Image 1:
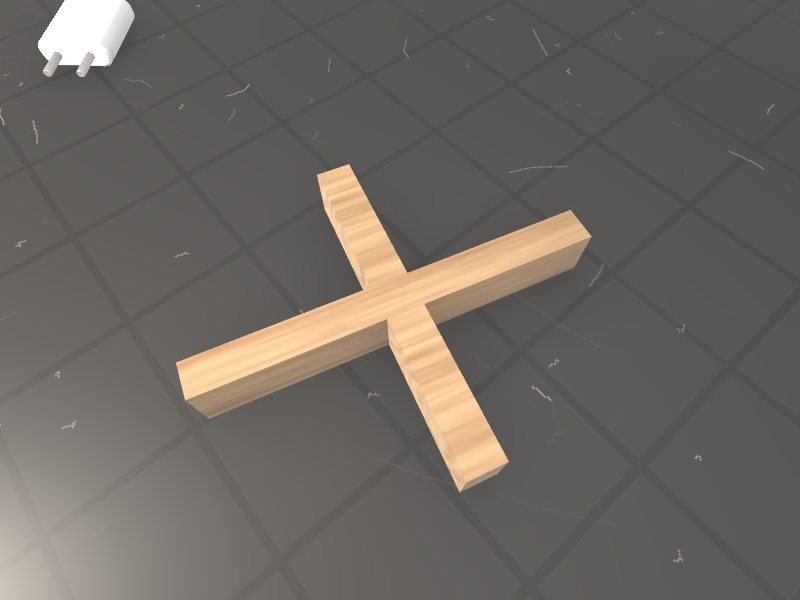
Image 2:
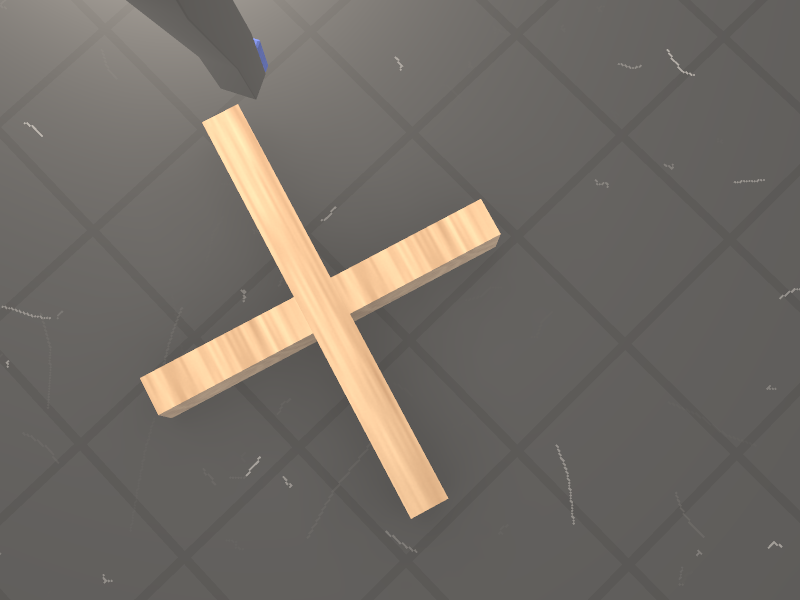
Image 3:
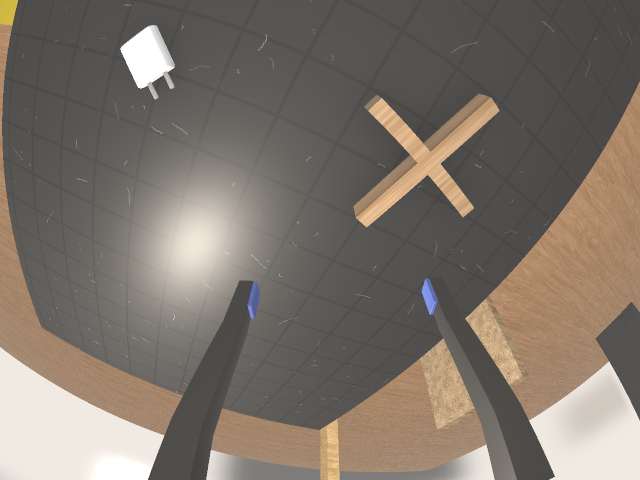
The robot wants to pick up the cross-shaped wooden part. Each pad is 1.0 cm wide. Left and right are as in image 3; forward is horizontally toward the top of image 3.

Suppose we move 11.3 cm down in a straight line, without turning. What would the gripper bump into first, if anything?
Nothing
